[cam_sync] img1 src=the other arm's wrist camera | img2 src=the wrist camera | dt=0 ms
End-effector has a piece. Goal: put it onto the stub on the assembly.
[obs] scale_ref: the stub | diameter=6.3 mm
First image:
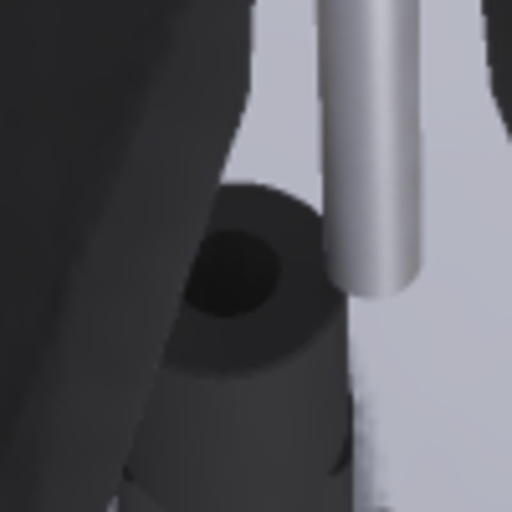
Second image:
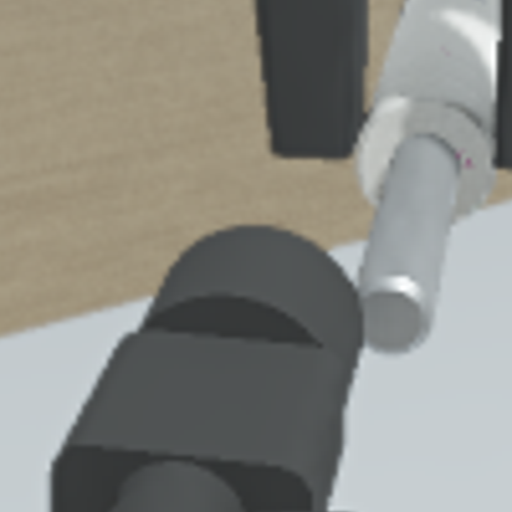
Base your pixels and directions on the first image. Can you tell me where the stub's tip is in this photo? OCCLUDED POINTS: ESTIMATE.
[373, 267]

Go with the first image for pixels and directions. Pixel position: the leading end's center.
[228, 272]

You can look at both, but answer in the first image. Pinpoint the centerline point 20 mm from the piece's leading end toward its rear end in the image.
[236, 485]

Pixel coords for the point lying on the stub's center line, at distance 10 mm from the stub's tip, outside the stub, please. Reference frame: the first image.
[376, 381]

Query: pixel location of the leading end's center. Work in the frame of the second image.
[260, 321]

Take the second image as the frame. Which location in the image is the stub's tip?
[389, 319]

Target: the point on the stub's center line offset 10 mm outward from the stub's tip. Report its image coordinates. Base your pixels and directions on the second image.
[377, 373]

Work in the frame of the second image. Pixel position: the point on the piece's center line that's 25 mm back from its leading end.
[196, 480]

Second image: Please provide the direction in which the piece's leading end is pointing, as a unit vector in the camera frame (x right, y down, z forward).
[0.20, -0.30, 0.93]

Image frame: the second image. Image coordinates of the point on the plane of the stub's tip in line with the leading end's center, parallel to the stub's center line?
[261, 317]

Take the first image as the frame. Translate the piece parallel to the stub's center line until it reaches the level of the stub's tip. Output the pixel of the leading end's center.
[227, 264]

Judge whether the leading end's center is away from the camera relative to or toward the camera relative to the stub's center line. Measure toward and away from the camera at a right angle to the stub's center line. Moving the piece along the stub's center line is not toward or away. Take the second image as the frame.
Away

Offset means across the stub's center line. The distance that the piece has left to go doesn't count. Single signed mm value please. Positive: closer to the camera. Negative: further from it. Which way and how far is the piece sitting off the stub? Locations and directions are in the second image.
-2.9

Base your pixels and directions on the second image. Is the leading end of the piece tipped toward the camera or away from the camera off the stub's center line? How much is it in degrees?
Toward, 2°

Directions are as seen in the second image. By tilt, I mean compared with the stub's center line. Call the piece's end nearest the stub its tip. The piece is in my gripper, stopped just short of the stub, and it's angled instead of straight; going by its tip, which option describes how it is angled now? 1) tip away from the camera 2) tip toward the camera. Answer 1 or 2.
2

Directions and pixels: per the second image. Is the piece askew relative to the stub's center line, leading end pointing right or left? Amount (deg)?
0°

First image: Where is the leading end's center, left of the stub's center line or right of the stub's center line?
Left

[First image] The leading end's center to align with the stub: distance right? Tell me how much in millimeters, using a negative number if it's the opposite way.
9.3

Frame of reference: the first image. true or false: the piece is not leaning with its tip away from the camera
true
